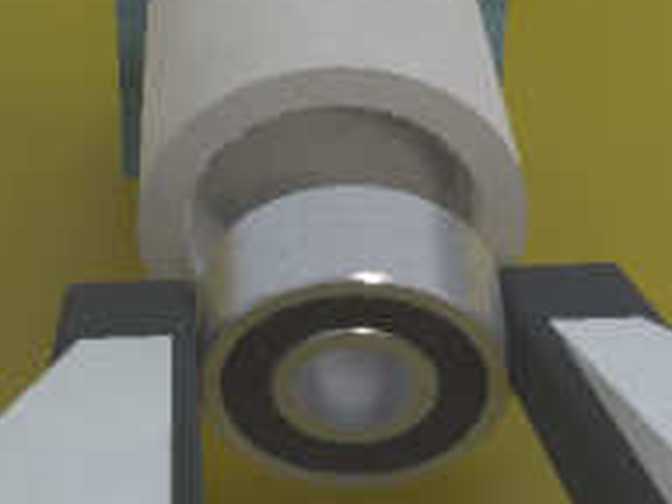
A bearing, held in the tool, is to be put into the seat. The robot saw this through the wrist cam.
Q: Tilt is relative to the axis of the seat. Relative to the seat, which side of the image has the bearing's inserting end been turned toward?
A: Right
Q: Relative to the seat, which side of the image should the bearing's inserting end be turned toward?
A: Left
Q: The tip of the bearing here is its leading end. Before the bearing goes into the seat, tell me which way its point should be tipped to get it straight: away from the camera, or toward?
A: Away
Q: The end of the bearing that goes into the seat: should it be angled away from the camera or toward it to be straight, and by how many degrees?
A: Away from the camera, 4°
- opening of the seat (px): (332, 227)
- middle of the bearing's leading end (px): (349, 295)
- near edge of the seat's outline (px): (320, 113)
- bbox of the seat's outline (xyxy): [192, 113, 474, 332]
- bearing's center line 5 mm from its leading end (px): (352, 353)
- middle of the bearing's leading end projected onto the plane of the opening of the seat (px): (340, 215)
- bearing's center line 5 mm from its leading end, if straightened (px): (355, 349)
